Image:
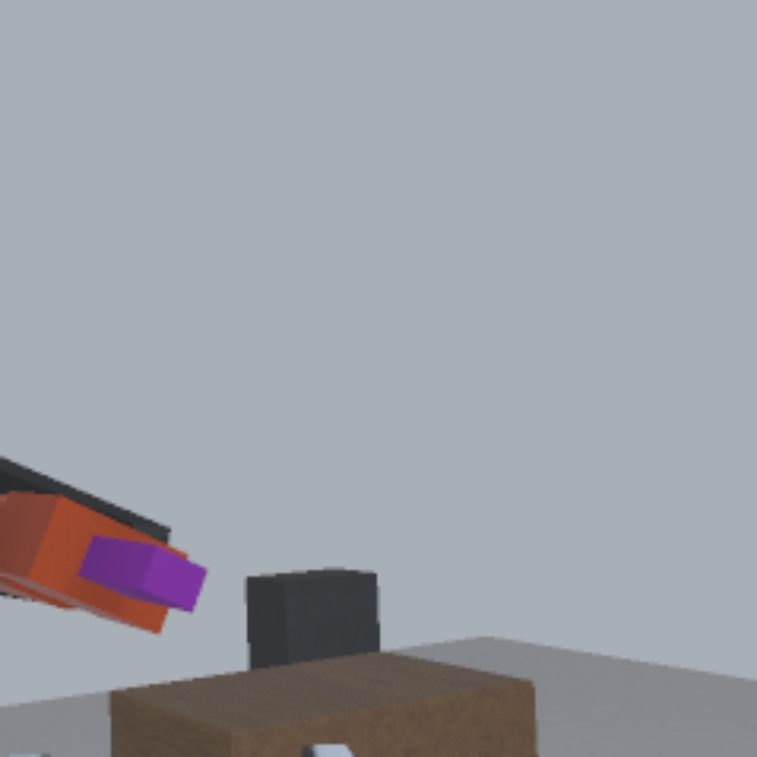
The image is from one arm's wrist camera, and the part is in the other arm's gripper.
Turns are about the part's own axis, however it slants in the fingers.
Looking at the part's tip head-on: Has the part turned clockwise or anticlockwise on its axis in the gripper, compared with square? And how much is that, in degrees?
Clockwise, 15 deg

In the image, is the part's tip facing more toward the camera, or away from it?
Toward

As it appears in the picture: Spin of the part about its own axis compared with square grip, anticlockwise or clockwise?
Clockwise

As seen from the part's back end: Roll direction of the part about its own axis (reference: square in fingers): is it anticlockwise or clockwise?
Anticlockwise
